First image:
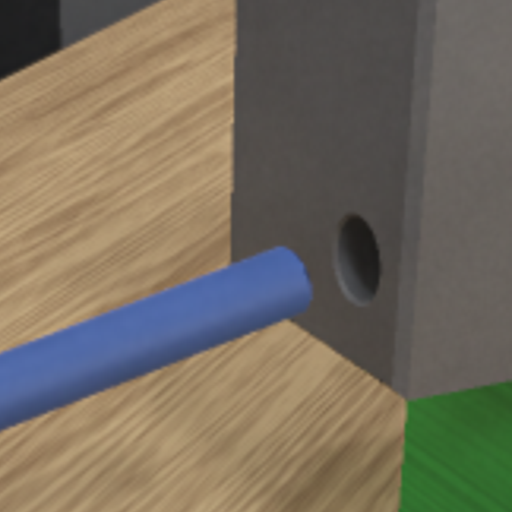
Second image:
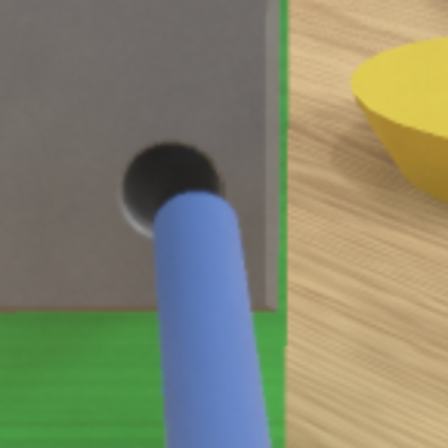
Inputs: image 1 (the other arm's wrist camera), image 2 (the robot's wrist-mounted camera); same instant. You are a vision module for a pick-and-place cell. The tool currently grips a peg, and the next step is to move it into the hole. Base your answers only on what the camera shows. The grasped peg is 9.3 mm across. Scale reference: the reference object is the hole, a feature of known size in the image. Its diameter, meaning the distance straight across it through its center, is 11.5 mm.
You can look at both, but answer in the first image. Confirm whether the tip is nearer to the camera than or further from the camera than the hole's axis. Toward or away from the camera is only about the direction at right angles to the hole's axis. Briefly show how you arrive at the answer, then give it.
The first image: tip at (294, 278), hole at (355, 259)
The second image: tip at (195, 226), hole at (171, 192)
Let g be the gap along the axis, d the offset away from the first image's camera, and s the offset downward in the first image
s ≈ 1.0 mm
In the first image it looks 8.1 mm out along the axis: 0.88 g + 0.48 d = 8.1
In the second image it looks 3.0 mm across the axis (right is positive): -0.87 d + 0.48 s = 3.0
Solving: g = 10.8 mm, d = -2.9 mm
Answer: Nearer
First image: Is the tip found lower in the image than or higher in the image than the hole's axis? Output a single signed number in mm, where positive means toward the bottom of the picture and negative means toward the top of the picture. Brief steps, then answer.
Tip at (294, 278), hole at (355, 259)
Gap along the axis ≈ 10.8 mm
Pushed straight in, it lands at (367, 265)
Its miss has a component of 7.9 px toward the bottom of the picture
Scale that way ≈ 7.51 px/mm
Offset = 7.9 / 7.51 = 1.1 mm
Answer: 1.1
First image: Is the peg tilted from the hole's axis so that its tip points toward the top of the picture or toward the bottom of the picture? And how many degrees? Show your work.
Tip at (294, 278)
30 mm back along its center line: (94, 356)
If it were straight, that would be at (83, 315)
The difference has a component of 41.7 px toward the bottom of the picture
At about 7.83 px/mm, that's 41.7 / 7.83 = 5.3 mm
Its back end leans asin(5.3 / 30) = 10° that way, so its tip points toward the top of the picture
Answer: Up, 10°
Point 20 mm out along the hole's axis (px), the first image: (220, 283)
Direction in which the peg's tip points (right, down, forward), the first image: [0.91, -0.36, 0.22]
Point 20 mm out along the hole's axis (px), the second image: (163, 260)
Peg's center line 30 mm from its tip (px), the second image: (212, 391)
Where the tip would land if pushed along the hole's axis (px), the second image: (197, 190)
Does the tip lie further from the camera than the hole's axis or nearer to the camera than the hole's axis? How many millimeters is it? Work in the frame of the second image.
Nearer, 0.4 mm
